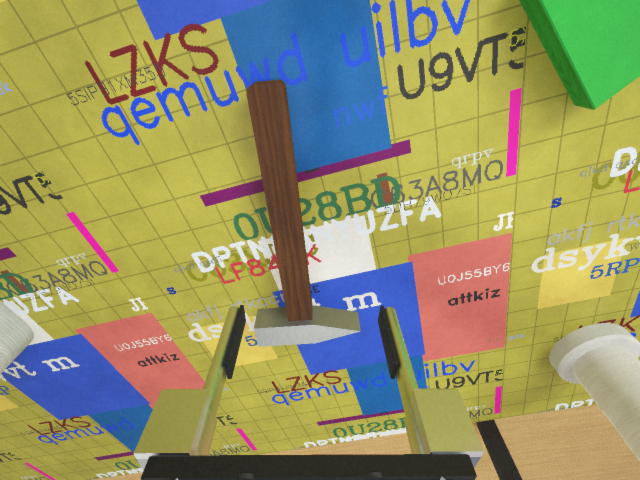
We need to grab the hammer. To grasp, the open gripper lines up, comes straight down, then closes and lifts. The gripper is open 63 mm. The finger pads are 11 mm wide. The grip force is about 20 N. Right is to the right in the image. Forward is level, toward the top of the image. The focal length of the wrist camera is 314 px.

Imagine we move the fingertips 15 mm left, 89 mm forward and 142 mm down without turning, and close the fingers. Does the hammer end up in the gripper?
No.
